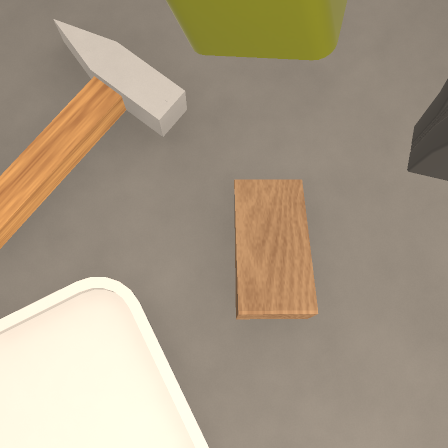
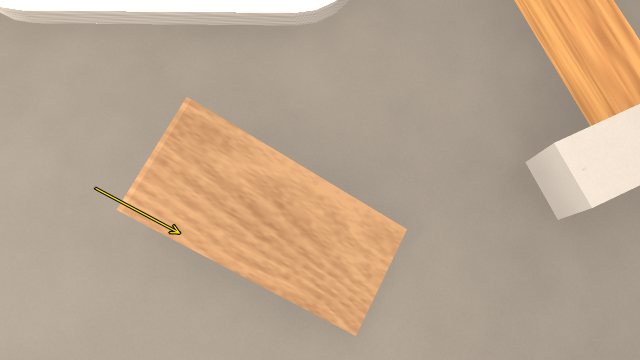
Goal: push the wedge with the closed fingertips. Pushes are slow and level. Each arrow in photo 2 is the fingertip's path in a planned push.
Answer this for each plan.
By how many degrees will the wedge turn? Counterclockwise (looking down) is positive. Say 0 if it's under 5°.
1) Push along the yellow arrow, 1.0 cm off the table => 16
